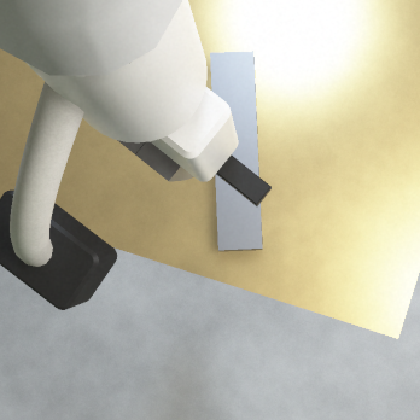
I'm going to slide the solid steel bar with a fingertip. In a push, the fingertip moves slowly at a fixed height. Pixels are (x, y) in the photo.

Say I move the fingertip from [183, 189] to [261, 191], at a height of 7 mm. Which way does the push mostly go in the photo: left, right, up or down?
right

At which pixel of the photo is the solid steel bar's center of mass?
[236, 152]

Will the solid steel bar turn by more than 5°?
Yes.
